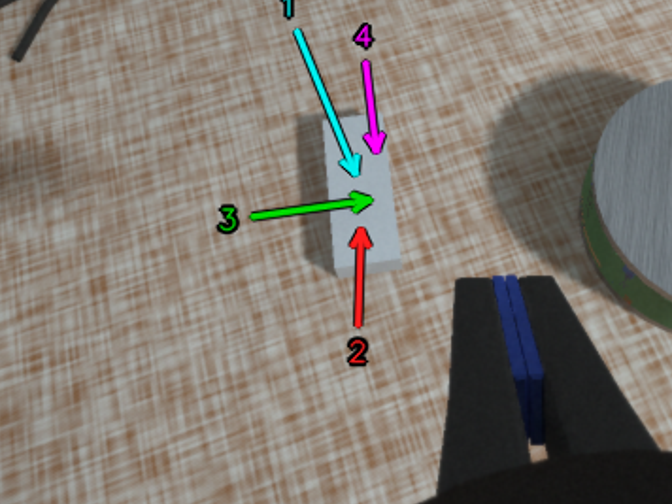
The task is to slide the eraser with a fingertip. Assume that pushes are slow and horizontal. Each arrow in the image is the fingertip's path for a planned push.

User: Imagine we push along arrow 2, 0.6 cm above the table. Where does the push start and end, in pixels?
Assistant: From (358, 324) to (361, 230)

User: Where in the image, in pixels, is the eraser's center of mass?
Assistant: (361, 192)

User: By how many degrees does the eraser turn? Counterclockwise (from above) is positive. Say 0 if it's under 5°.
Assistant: 0
